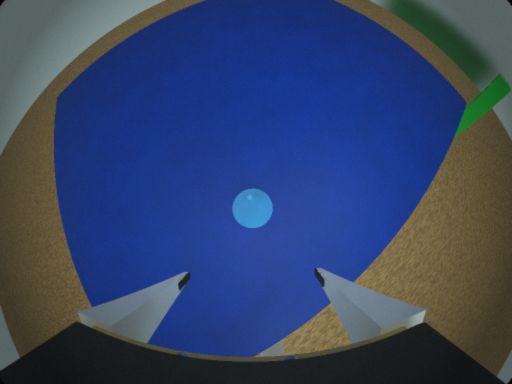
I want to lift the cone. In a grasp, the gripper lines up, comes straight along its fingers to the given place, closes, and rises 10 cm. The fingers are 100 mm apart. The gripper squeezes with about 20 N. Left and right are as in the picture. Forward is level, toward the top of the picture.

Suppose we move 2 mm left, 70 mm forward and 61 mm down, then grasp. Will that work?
Yes
